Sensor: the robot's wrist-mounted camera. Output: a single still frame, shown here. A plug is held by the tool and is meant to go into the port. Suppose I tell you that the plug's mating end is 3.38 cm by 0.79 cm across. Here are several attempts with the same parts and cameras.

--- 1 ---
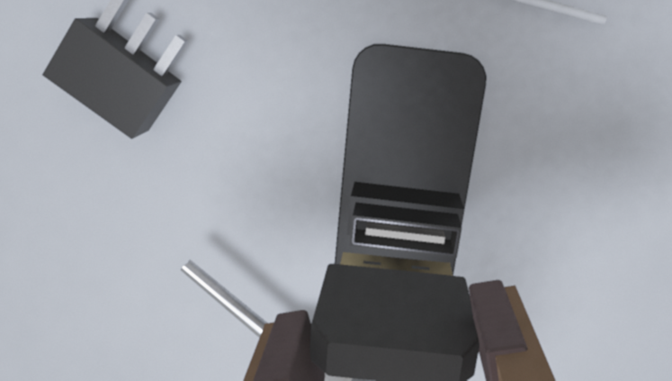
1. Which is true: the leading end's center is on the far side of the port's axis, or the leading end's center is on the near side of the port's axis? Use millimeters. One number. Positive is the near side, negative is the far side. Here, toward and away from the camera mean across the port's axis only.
-4
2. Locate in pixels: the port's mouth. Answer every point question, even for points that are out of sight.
(405, 237)
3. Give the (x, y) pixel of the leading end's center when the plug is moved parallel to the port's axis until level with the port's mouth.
(395, 248)

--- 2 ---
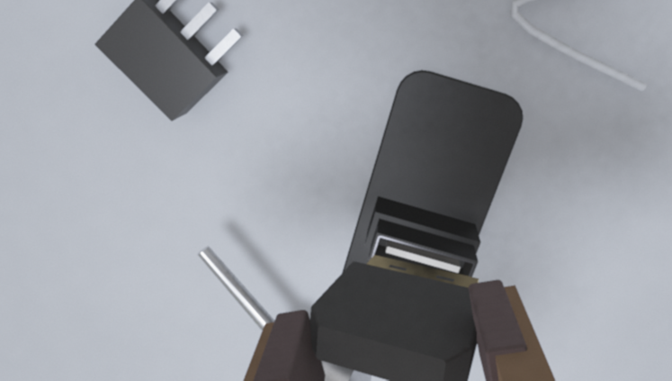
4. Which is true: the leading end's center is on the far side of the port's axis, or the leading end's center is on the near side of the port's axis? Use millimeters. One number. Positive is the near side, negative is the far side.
5
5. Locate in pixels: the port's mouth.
(423, 260)
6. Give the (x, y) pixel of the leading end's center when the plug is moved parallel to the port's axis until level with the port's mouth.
(422, 248)

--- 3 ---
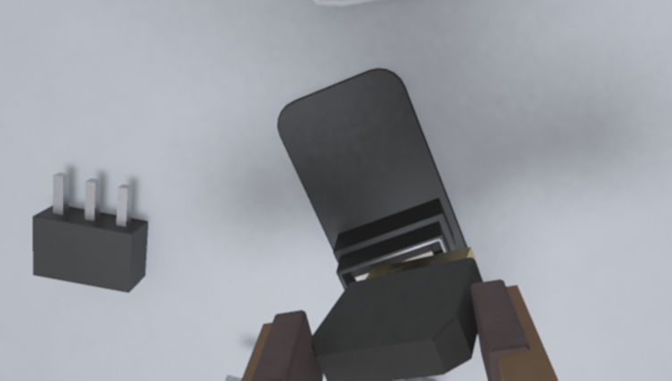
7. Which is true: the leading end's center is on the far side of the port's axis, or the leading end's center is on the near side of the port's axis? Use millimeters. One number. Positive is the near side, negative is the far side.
3
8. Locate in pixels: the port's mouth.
(394, 268)
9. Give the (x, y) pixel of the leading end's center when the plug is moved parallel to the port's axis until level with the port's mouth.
(423, 258)

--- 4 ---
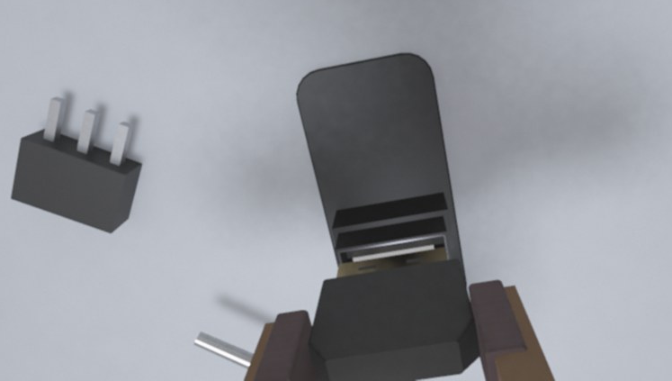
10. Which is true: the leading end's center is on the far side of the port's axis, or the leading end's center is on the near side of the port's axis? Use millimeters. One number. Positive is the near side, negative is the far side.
0
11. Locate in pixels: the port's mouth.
(393, 256)
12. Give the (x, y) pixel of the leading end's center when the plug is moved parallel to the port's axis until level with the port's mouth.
(393, 256)

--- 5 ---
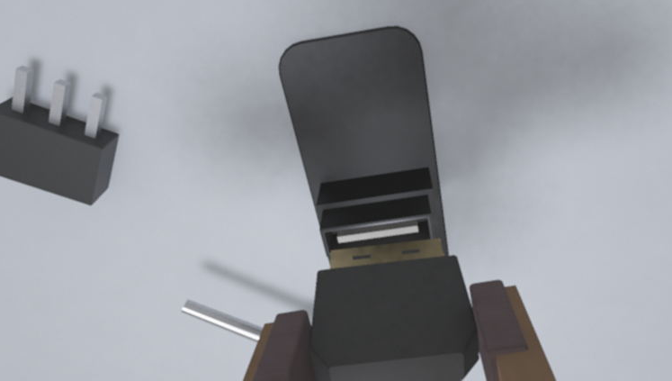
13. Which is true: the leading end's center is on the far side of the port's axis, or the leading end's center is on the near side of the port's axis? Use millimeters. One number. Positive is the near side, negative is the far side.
0
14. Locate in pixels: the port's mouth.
(377, 235)
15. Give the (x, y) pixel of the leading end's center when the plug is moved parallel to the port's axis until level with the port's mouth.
(386, 234)

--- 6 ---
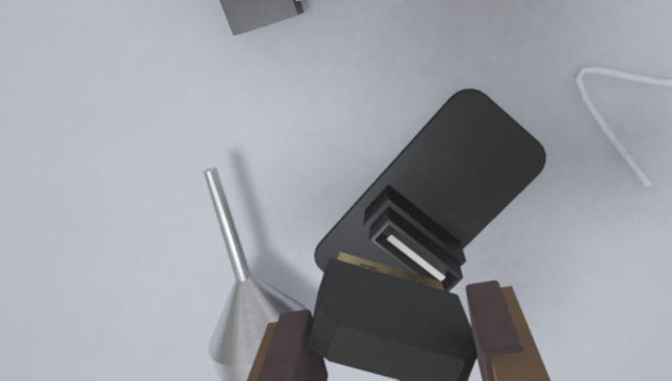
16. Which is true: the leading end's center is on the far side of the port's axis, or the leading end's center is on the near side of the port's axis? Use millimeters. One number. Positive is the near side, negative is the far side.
9
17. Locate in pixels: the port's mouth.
(416, 259)
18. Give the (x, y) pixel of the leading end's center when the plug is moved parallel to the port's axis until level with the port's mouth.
(387, 239)

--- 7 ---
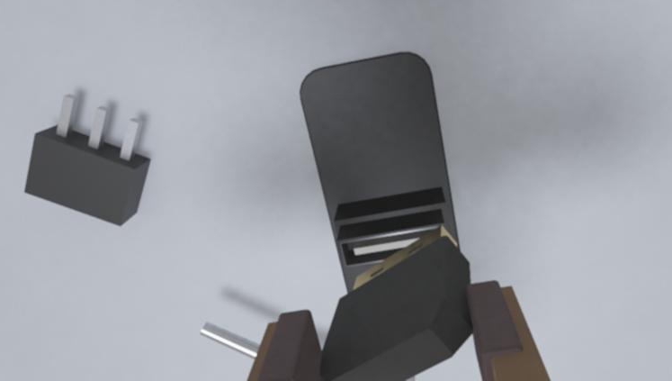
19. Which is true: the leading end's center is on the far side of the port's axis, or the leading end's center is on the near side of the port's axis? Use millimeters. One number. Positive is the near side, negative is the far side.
2
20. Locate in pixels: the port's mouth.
(393, 246)
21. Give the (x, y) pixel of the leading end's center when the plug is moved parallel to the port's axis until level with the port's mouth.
(404, 240)

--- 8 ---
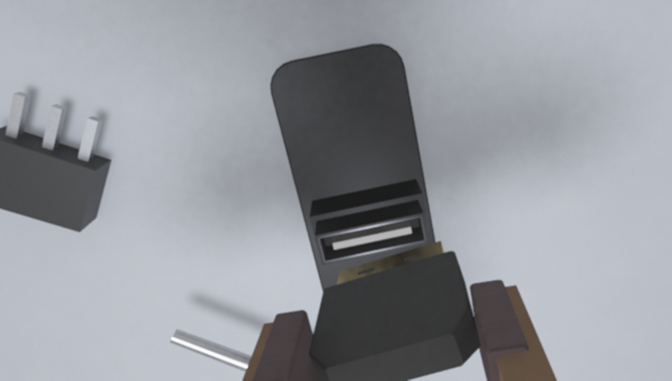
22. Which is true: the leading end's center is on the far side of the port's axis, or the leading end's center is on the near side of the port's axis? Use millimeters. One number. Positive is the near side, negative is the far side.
-4
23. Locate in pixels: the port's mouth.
(372, 239)
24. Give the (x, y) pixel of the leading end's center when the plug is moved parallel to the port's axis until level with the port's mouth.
(389, 248)
